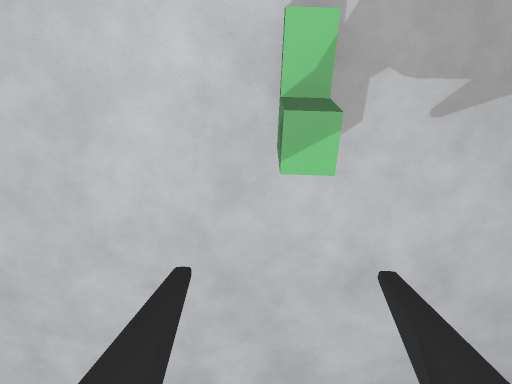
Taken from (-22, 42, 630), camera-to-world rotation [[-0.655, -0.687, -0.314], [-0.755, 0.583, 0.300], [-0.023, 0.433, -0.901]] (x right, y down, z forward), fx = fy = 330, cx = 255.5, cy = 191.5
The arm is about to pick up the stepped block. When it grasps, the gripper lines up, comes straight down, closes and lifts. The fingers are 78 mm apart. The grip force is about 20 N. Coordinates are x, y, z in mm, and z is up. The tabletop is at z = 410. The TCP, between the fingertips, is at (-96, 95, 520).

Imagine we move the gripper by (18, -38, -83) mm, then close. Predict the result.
It's held firmly, and lifts cleanly.

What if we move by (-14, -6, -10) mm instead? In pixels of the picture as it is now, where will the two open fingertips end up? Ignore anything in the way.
(226, 268) and (398, 272)

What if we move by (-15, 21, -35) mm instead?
(196, 265) and (339, 268)

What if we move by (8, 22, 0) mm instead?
(142, 284) and (323, 288)
